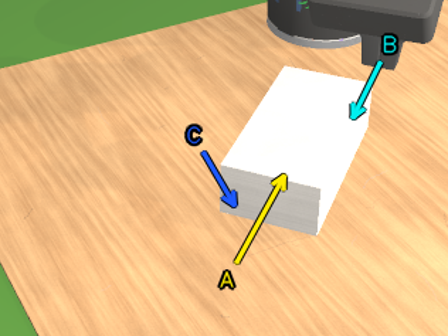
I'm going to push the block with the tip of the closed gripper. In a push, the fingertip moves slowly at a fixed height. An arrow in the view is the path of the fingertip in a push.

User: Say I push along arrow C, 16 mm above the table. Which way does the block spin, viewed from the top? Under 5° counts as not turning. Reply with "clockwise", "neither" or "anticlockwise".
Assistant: anticlockwise
